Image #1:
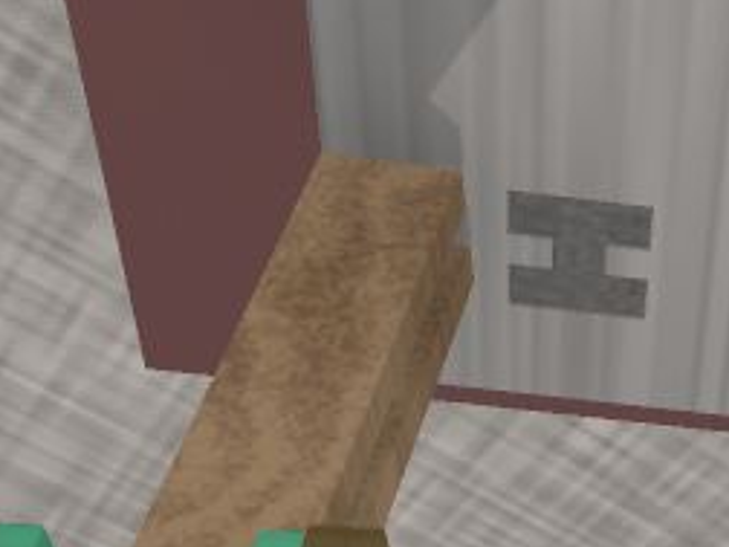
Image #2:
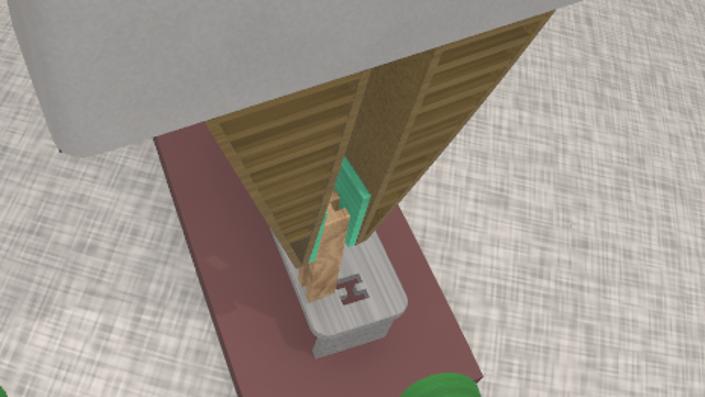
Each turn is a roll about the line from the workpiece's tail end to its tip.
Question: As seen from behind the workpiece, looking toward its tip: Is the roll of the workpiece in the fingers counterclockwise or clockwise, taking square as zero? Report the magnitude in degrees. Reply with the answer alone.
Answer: 3° clockwise
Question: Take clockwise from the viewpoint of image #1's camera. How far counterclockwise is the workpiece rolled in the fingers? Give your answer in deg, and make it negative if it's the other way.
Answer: -3
